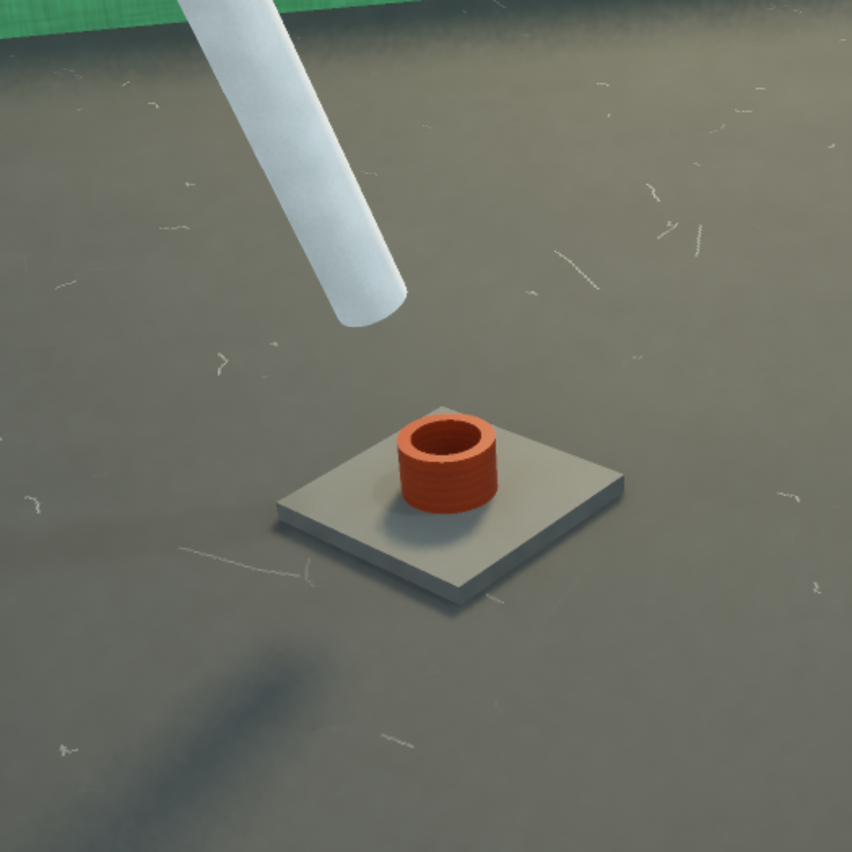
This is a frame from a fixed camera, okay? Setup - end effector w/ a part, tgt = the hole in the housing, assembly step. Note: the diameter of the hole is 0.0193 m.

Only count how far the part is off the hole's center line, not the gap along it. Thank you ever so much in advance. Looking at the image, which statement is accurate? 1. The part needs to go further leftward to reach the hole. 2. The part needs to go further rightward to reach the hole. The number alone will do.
2

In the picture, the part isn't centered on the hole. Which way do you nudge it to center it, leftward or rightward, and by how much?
Rightward, 16.1 mm

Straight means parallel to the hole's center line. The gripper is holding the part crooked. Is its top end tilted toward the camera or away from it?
toward

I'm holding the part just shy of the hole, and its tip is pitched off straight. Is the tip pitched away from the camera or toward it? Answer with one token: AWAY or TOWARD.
AWAY

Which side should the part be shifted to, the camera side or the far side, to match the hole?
The far side, 3.6 mm.

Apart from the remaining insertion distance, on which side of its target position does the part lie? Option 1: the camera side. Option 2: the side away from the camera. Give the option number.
1

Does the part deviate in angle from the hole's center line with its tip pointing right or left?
right
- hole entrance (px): (445, 437)
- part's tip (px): (372, 303)
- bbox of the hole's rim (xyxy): [410, 419, 481, 455]
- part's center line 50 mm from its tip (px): (289, 133)
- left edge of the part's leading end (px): (338, 316)
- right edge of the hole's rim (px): (481, 434)
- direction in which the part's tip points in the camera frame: [0.38, 0.70, 0.61]
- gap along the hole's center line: 42.3 mm
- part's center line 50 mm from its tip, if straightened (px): (353, 108)
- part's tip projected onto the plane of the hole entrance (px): (386, 448)
